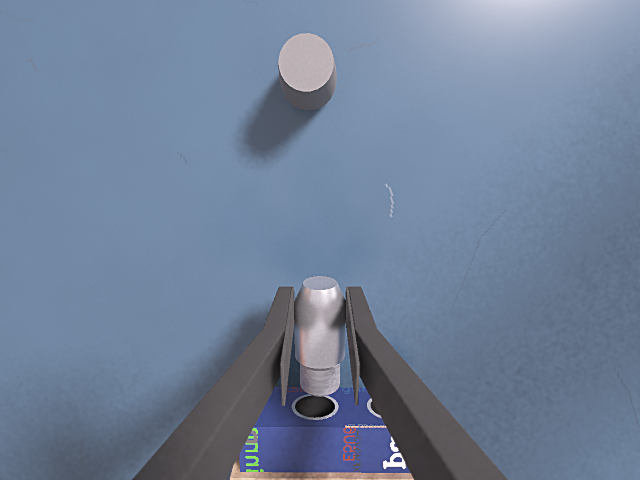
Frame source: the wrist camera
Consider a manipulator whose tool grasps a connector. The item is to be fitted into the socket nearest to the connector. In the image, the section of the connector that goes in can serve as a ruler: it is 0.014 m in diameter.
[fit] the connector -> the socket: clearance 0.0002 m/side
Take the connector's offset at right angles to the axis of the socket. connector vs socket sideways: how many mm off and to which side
1.7 mm, right

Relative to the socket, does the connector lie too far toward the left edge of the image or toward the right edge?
It lies too far toward the right edge.

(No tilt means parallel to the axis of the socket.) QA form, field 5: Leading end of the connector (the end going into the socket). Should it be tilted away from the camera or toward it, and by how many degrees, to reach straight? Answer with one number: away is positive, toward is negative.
-8°
